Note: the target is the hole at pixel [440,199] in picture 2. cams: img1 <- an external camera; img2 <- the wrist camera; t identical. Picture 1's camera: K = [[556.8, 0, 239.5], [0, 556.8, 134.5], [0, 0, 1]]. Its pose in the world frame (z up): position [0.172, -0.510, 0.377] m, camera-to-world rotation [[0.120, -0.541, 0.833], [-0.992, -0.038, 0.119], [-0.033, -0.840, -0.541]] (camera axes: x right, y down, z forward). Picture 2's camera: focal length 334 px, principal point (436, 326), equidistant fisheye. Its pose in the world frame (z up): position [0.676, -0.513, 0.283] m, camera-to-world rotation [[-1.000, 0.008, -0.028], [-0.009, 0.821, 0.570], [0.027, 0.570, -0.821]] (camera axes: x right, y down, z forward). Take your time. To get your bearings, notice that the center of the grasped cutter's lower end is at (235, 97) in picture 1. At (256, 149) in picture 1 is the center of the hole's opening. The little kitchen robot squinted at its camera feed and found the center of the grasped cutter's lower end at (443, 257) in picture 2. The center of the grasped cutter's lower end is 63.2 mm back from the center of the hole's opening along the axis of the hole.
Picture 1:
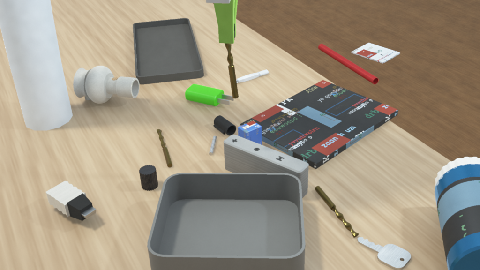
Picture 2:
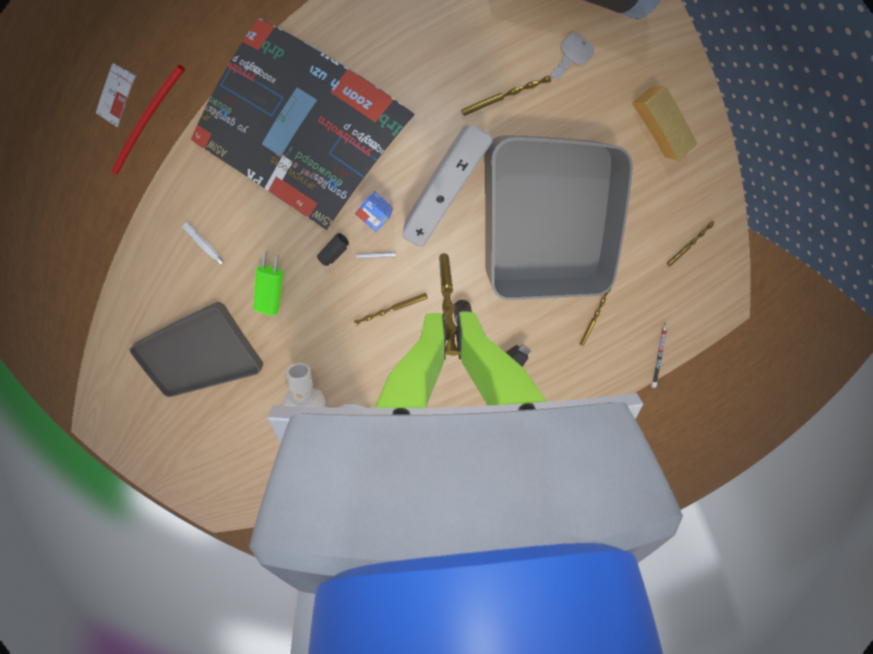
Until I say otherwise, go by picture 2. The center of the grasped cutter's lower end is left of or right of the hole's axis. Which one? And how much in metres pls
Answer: 0.0030 m left
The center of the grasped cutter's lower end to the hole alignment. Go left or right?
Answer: Right
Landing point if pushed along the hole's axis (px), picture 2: (440, 225)
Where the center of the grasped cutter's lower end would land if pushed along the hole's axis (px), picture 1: (237, 148)
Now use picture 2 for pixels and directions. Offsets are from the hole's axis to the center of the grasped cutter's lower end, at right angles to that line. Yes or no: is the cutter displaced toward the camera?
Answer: No
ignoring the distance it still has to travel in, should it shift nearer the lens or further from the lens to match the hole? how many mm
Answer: nearer the lens, 20.5 mm
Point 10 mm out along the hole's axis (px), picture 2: (440, 202)
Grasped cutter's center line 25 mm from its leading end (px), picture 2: (446, 279)
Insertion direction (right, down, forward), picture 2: [-0.03, -0.57, 0.82]
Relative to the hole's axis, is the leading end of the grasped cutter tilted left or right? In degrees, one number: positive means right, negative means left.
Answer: +1
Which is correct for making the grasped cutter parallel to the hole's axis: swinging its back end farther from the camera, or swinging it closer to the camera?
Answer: Closer
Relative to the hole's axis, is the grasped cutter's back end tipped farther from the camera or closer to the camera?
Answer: Farther
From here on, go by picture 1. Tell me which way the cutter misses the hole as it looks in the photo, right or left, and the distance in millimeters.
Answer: Left, 20.5 millimeters
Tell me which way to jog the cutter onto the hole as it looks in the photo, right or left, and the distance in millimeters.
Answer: Right, 20.5 millimeters
